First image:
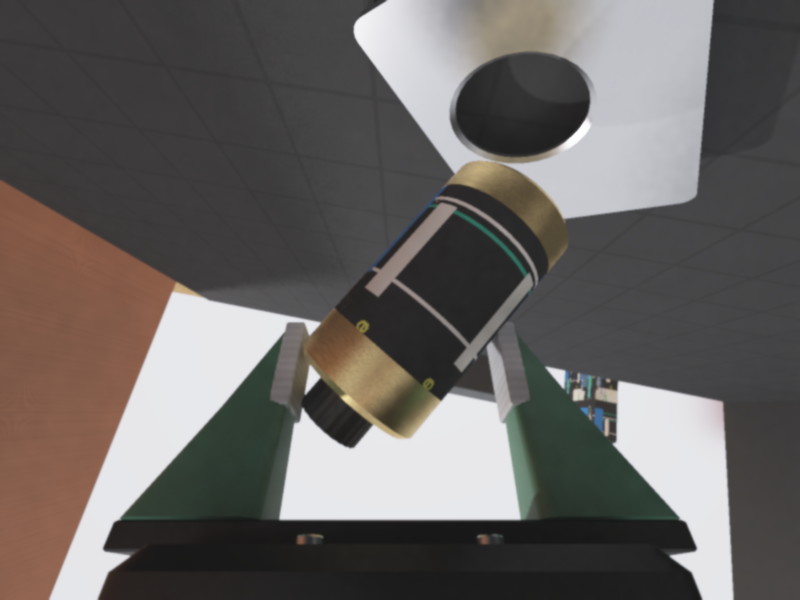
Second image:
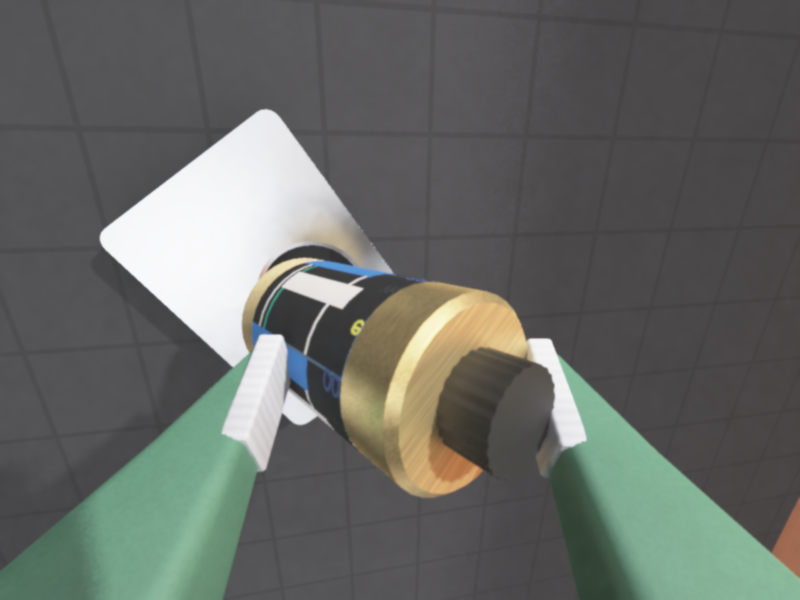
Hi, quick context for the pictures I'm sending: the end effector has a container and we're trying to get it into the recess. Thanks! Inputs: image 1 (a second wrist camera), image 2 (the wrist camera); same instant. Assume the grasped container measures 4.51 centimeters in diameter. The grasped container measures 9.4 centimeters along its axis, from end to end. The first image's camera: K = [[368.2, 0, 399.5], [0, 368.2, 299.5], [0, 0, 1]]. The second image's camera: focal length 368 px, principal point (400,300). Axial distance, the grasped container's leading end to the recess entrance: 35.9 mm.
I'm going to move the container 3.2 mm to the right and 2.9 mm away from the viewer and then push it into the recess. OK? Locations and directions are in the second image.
Not yet. Tilt the container's rear end 27.6° to the left and 13.0° away from the viewer, pivoting on its leading end. Then make that move, and push it straight in.
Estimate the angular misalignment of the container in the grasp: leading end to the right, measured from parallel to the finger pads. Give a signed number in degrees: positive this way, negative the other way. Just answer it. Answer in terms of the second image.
-40.8
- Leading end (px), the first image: (511,209)
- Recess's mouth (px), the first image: (518,117)
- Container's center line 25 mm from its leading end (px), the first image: (466,262)
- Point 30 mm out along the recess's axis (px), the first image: (509,187)
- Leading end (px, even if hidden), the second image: (301,317)
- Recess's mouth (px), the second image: (313,294)
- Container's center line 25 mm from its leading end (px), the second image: (335,333)
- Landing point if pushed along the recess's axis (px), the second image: (307,287)
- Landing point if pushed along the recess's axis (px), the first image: (522,125)
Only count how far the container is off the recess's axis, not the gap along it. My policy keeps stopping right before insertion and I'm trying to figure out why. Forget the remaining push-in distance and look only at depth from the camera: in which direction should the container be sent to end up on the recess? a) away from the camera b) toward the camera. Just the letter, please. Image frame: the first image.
b
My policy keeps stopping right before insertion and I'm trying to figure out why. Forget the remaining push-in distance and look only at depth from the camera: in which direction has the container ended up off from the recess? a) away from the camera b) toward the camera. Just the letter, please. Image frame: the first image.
a
